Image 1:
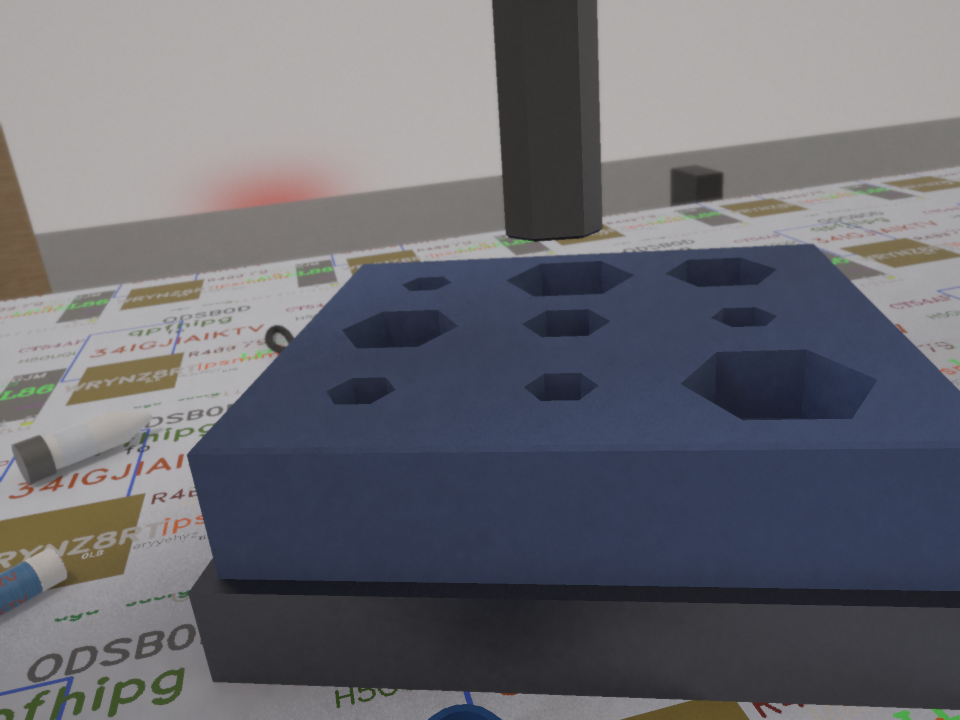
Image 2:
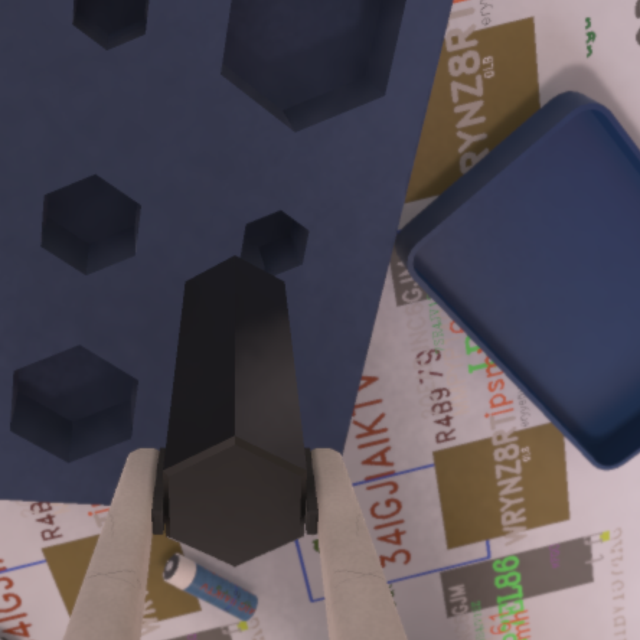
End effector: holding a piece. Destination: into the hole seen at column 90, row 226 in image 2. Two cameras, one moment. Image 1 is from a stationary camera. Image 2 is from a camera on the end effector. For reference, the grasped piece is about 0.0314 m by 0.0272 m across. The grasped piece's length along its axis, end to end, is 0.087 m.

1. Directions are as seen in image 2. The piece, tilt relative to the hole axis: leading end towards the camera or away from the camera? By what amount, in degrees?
away, 1°

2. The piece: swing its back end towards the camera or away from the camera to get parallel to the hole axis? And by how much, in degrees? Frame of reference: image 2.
away, 1°

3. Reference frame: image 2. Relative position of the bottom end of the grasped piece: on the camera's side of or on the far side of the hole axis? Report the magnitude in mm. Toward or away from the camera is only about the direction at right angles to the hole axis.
far side, 8 mm

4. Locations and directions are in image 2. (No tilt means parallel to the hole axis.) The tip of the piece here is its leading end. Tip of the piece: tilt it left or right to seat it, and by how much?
Left by 6°

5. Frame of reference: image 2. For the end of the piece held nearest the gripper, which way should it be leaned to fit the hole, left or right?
right

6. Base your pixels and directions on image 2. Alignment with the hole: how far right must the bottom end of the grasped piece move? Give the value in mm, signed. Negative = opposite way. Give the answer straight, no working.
-41

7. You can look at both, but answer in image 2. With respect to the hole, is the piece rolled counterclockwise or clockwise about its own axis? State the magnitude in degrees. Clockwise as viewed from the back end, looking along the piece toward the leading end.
counterclockwise, 9°

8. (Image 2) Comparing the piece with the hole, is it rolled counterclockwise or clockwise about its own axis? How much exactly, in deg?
counterclockwise, 9°
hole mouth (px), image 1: (566, 322)
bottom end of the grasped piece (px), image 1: (554, 234)
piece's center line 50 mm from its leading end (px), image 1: (547, 70)
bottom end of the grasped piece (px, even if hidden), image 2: (234, 305)
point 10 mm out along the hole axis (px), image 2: (89, 238)
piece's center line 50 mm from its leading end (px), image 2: (234, 402)
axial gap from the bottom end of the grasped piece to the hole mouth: 46 mm
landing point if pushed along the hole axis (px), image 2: (220, 241)
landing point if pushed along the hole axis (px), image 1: (560, 364)
